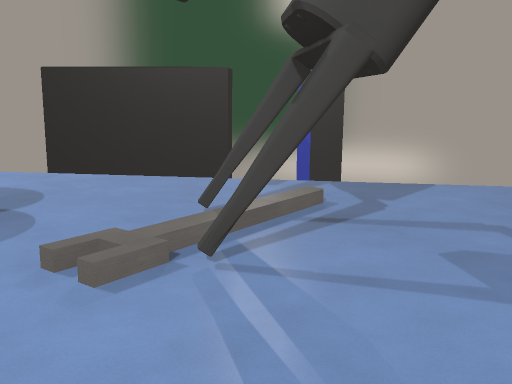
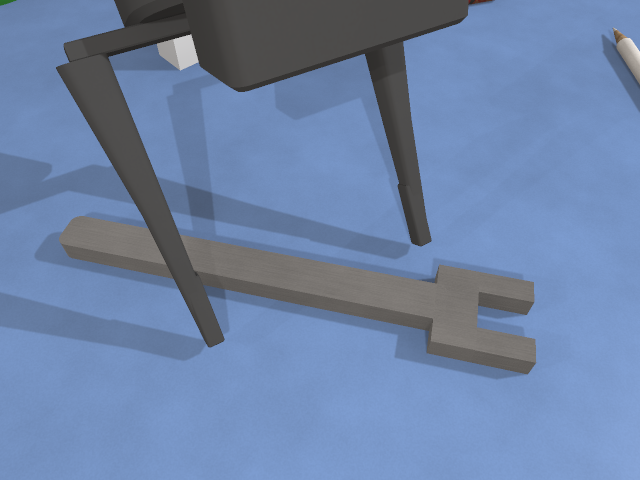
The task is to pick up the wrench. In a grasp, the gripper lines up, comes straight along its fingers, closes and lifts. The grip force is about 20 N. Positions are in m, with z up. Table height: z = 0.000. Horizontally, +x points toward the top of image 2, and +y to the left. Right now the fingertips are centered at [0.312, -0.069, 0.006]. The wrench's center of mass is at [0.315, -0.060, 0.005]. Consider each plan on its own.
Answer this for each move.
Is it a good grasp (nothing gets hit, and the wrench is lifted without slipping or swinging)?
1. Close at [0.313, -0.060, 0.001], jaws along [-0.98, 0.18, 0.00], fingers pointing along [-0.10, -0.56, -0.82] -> No
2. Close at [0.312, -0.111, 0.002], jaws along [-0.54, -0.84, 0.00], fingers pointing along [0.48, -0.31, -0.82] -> No
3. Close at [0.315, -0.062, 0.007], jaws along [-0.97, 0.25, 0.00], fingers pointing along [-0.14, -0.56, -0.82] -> Yes
